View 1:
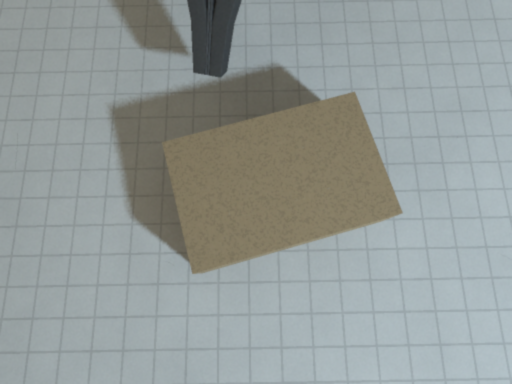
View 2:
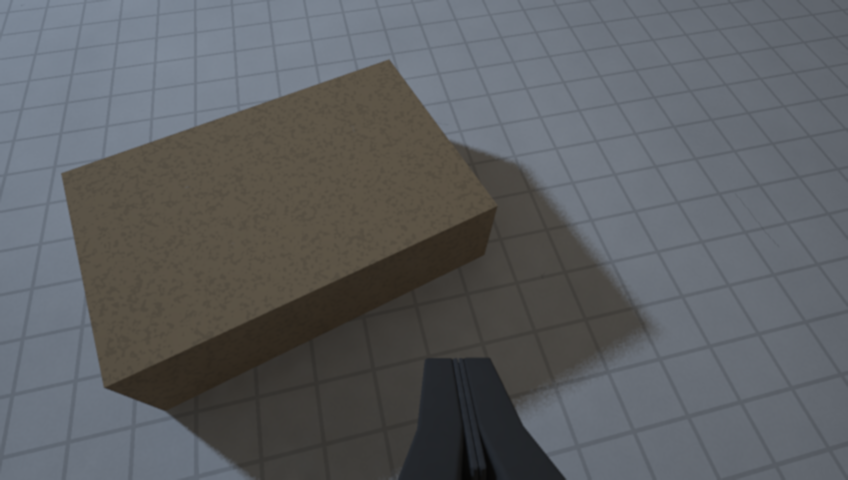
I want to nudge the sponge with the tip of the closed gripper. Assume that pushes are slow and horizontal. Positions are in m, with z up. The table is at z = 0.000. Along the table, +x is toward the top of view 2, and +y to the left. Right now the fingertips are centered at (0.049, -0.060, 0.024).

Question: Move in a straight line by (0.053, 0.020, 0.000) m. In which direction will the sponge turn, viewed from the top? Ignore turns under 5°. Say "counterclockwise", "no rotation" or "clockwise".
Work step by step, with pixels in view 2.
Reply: The push goes from (457, 388) to (382, 205).
In view 2, it goes mostly up.
The center of mass is at (288, 217). Projected to the push's height, it's at (281, 201).
The push's line passes right of the center of mass.
Pushing up, right of the center of mass, turns it counterclockwise.
Answer: counterclockwise
